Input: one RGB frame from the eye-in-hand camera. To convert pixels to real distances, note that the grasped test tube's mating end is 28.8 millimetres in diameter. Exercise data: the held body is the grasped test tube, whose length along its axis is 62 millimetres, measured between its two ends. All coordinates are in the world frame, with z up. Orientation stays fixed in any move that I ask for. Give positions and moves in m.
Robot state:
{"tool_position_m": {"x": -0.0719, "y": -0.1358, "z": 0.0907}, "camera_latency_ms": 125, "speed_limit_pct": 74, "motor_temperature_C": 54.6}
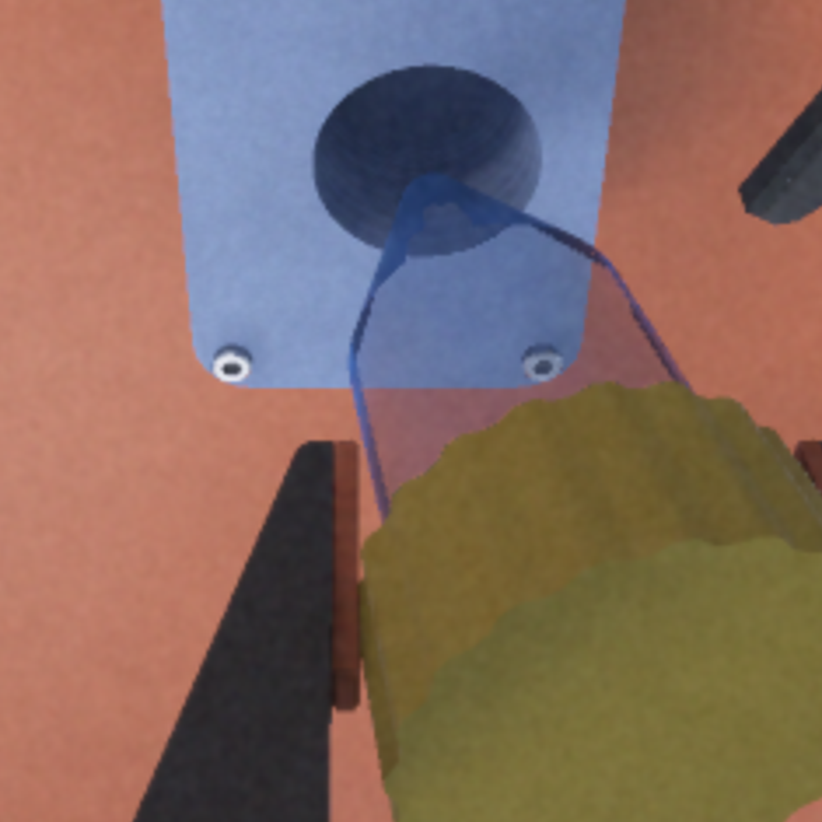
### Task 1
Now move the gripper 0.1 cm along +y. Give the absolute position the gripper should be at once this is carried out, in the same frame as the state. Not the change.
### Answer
{"x": -0.0719, "y": -0.1348, "z": 0.0907}

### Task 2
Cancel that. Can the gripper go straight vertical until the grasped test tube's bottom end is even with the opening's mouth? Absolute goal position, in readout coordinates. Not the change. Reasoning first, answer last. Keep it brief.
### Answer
Now at {"x": -0.0719, "y": -0.1358, "z": 0.0907}
Move by {"x": 0.0000, "y": 0.0000, "z": -0.0068}
x: -0.0719 + 0.0000 = -0.0719
y: -0.1358 + 0.0000 = -0.1358
z: 0.0907 - 0.0068 = 0.0839
Answer: {"x": -0.0719, "y": -0.1358, "z": 0.0839}
